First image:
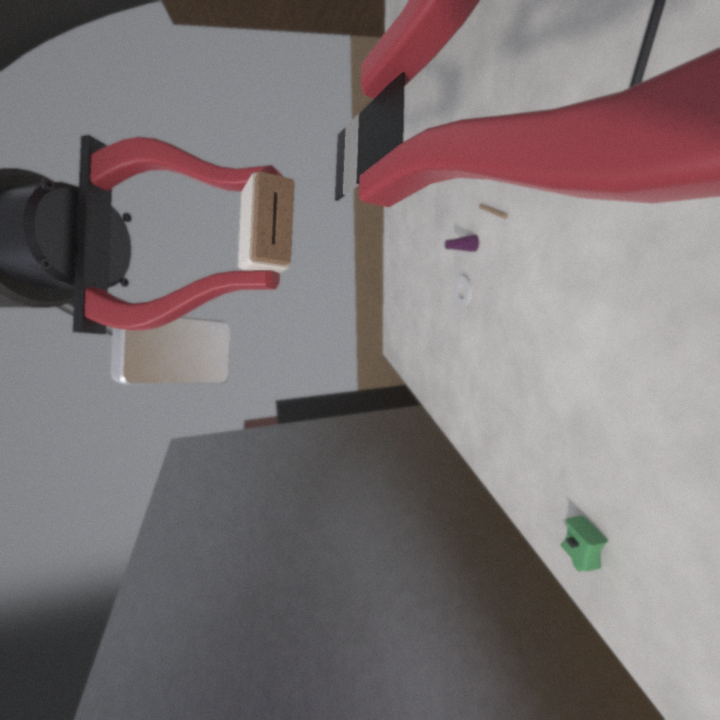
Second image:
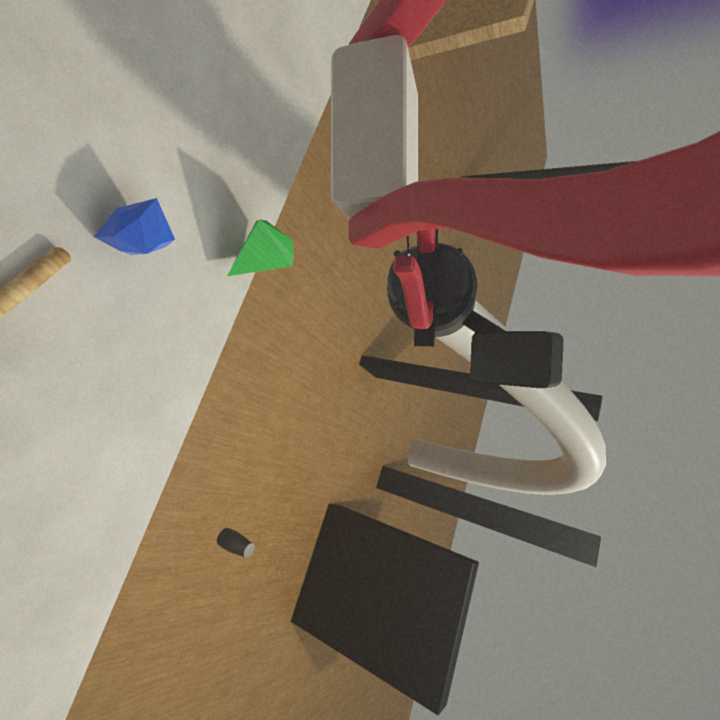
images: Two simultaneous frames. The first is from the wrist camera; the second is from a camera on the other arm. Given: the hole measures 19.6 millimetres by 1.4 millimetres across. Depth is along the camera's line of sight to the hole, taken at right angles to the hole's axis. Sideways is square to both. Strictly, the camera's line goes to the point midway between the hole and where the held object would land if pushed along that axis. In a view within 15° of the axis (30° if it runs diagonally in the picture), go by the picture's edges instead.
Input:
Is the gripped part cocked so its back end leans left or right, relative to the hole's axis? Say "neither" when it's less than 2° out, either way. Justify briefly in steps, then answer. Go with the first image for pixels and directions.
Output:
Leading end at (337, 167)
20 mm back along its center line: (384, 126)
If it were straight, that would be at (374, 132)
The difference has a component of 11.3 px right
At about 3.95 px/mm, that's 11.3 / 3.95 = 2.9 mm
Its back end leans asin(2.9 / 20) = 8° that way, so its leading end points left
Answer: right

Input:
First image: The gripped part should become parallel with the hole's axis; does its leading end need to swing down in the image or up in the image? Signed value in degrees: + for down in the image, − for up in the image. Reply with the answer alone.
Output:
-7

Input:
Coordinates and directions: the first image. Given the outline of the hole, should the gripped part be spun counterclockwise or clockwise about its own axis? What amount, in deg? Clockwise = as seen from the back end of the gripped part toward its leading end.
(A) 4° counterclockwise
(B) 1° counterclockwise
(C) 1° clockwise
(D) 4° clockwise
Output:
A

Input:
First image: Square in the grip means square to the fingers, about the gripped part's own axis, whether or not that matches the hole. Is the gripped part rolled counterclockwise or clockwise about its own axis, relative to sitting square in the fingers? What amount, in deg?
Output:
6° clockwise

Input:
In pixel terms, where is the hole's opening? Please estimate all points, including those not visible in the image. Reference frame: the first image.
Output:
(275, 217)

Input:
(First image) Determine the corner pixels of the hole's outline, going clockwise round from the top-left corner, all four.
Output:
(274, 190), (278, 191), (275, 244), (272, 243)

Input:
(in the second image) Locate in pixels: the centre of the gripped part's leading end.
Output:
(406, 227)

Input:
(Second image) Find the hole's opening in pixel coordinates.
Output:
(389, 170)

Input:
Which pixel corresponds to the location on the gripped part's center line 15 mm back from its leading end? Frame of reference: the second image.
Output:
(407, 234)

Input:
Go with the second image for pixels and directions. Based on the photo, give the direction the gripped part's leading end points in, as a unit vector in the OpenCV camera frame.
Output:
[-0.14, 0.12, -0.98]

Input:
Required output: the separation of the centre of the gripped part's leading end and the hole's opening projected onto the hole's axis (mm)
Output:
49.1

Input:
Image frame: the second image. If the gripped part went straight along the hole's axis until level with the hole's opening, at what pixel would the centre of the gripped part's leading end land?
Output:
(377, 171)

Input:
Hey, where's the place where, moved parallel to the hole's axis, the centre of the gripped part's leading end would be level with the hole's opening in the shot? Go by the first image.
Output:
(284, 219)

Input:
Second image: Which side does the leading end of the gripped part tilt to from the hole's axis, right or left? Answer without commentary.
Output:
right

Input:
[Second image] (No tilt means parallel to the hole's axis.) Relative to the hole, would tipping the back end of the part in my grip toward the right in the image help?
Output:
Yes
